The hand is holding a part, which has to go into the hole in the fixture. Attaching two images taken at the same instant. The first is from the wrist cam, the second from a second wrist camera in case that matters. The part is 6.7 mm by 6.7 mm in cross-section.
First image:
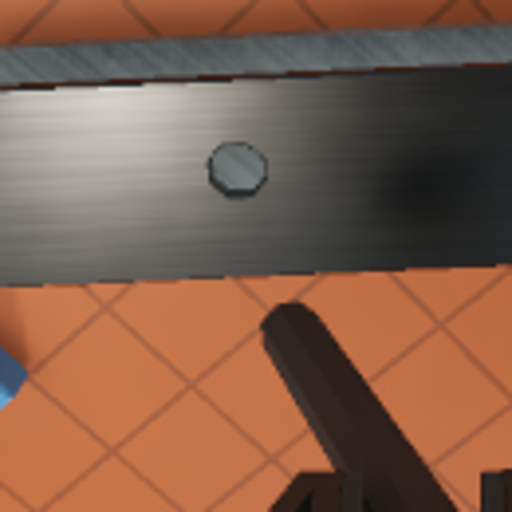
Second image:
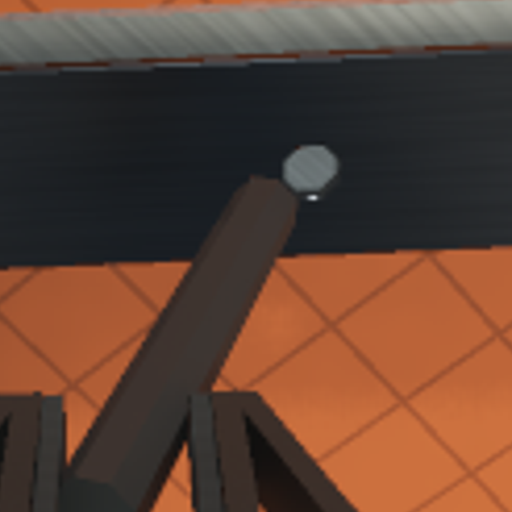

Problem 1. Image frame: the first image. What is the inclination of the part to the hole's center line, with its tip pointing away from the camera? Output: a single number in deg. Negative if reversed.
9

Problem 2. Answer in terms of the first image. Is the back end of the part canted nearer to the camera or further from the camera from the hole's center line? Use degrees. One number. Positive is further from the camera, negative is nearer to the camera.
-9

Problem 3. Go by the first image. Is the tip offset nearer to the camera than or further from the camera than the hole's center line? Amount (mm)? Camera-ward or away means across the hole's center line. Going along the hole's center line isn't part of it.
Further, 5 mm

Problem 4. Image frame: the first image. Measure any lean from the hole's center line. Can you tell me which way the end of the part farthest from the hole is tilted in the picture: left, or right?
Right

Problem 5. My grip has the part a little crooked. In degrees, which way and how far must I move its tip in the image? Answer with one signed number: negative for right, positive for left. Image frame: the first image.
-18°
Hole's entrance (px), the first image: x=237, y=170
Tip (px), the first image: x=289, y=329
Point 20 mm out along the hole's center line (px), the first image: x=214, y=223
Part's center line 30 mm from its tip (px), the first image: x=368, y=450
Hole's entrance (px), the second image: x=311, y=172
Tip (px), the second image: x=265, y=206
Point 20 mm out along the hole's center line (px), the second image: x=334, y=238
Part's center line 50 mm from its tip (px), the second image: x=106, y=492
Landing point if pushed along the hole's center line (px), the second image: x=241, y=108
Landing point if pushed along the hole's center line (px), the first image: x=310, y=232

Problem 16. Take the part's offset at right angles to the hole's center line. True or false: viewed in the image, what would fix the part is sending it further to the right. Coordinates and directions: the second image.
True
